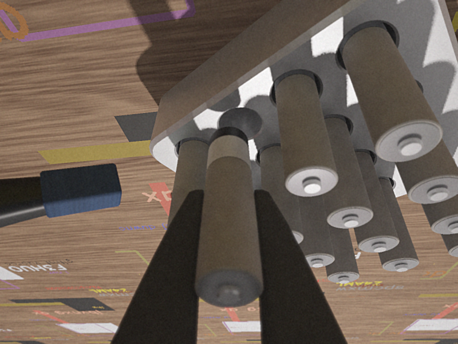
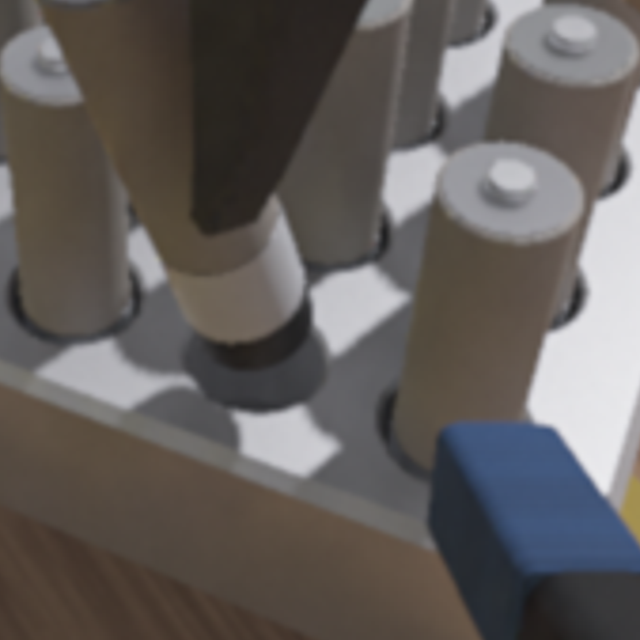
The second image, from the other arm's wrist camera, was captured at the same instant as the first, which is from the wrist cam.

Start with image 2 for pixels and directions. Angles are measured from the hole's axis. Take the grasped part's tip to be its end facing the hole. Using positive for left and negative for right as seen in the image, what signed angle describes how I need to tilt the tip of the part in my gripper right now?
15°
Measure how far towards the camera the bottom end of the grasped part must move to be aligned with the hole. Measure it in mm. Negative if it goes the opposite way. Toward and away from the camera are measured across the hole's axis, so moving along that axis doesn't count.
-4
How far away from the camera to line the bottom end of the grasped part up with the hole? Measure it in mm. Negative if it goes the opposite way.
4
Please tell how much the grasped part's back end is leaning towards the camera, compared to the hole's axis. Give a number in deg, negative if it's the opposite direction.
7
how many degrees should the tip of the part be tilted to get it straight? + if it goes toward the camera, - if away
+7°
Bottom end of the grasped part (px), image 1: [229, 143]
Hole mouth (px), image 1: [240, 125]
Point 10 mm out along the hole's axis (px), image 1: [240, 151]
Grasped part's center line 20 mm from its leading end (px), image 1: [229, 190]
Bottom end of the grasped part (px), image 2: [254, 321]
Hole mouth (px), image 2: [255, 355]
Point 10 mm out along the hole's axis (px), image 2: [260, 282]
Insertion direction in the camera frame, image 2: [0.08, 0.72, 0.69]
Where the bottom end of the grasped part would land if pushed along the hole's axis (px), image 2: [250, 386]
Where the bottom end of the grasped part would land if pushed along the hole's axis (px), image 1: [229, 119]
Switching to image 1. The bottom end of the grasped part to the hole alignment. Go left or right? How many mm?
3 mm right
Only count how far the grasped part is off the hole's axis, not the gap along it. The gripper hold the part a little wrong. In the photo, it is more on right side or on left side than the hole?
Left side
